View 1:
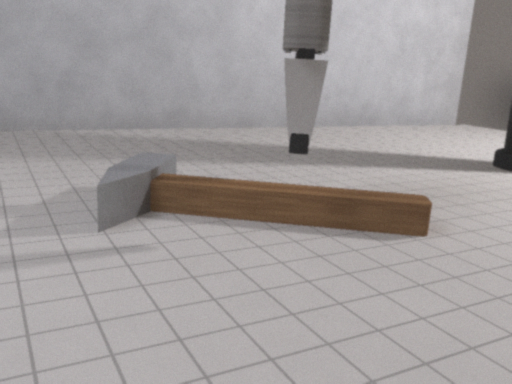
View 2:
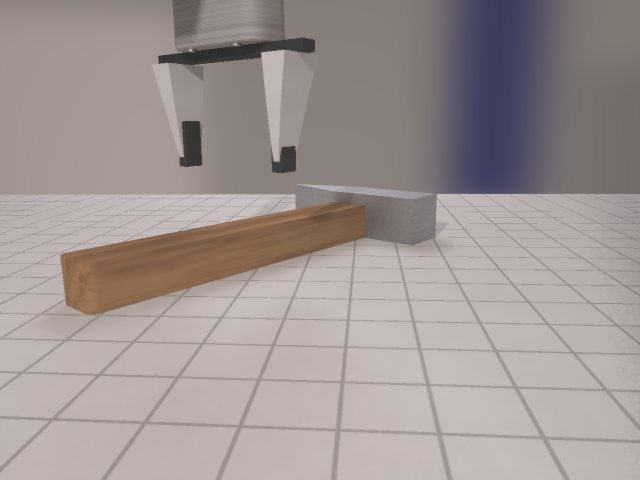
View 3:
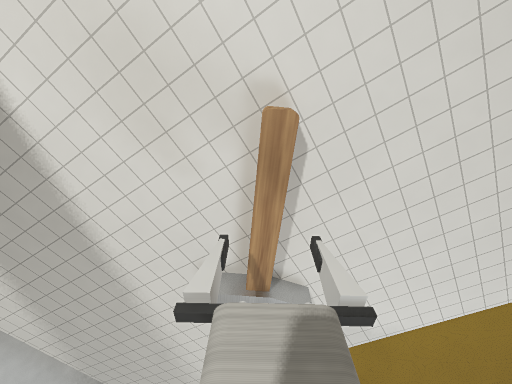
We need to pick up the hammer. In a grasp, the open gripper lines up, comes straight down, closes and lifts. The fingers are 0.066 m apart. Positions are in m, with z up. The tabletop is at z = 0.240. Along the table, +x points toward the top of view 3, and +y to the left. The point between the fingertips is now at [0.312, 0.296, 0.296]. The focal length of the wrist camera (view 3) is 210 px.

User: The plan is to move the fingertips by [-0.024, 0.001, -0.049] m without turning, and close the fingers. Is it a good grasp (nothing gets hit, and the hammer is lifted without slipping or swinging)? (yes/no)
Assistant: no
